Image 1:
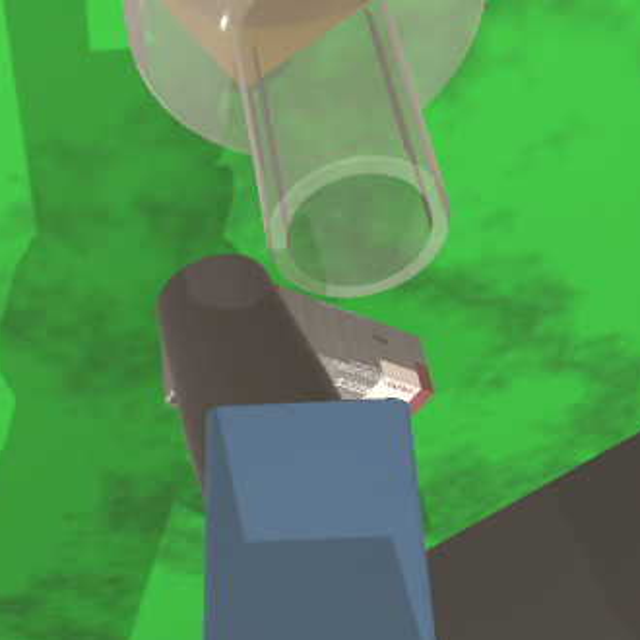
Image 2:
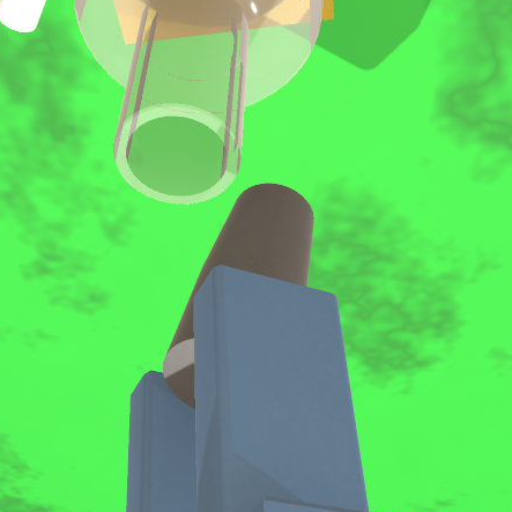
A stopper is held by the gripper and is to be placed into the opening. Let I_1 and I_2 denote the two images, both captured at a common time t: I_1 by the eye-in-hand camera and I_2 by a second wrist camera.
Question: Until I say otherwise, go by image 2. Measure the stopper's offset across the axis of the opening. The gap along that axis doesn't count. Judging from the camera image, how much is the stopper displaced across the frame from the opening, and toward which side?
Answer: 19.1 mm toward the right
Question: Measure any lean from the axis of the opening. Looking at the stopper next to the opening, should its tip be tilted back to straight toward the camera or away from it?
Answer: Its tip should be tilted back toward the camera.
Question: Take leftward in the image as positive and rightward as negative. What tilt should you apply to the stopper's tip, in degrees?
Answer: 10°
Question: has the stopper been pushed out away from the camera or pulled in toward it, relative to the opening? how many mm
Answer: pushed out away from the camera, 5.6 mm
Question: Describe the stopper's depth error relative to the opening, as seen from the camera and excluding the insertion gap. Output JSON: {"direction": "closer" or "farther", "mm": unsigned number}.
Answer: {"direction": "farther", "mm": 5.6}
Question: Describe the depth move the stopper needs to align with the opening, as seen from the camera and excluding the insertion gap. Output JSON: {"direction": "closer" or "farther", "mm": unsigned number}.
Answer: {"direction": "closer", "mm": 5.6}
